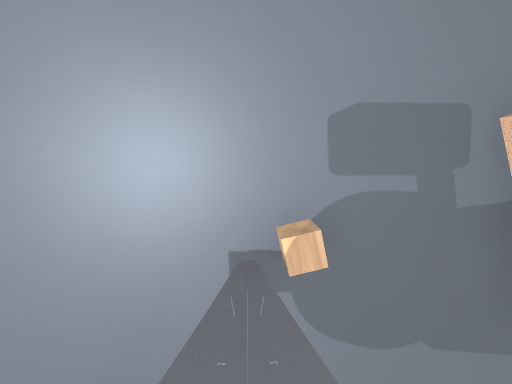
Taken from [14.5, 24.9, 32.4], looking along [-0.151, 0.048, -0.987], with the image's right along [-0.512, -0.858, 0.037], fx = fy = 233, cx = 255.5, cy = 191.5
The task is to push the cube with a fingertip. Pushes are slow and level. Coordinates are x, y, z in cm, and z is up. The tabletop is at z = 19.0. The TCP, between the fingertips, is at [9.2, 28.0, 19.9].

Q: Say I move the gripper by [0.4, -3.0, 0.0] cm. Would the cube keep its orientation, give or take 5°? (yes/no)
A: no

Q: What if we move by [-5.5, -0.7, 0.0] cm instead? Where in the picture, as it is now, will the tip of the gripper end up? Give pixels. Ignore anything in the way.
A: [304, 330]
